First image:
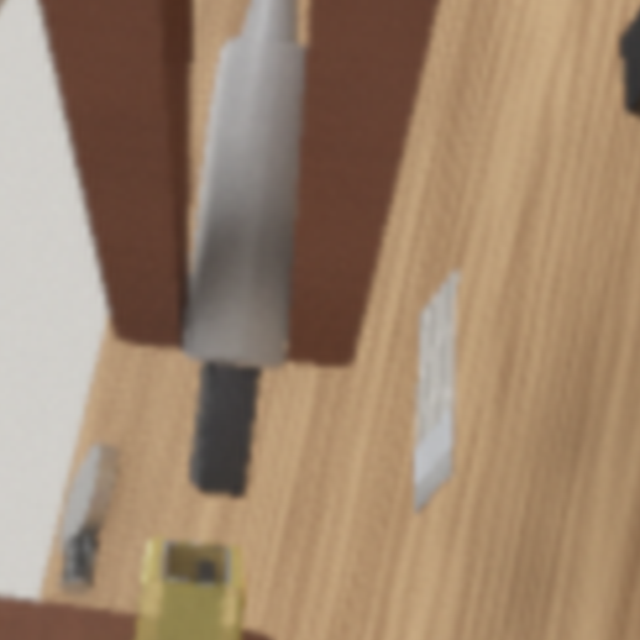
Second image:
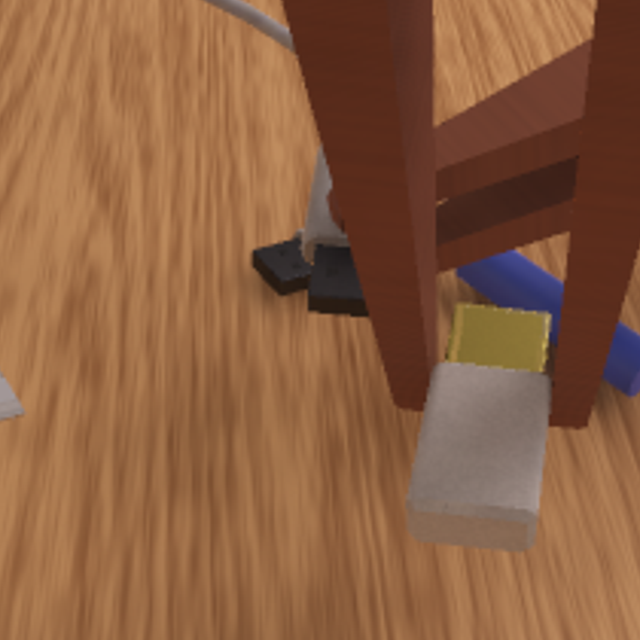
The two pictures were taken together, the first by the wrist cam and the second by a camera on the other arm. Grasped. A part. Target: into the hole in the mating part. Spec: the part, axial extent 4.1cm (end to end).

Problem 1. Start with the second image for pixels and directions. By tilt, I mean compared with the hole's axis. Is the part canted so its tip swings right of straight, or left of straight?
Right
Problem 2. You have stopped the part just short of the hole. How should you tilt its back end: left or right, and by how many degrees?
Right, 6°
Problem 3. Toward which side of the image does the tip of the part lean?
Right
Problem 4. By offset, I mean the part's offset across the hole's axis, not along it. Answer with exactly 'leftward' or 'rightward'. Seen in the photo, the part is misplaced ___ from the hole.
leftward
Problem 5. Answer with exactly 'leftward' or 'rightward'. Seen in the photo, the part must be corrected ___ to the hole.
rightward
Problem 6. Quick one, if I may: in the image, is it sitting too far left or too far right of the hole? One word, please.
left
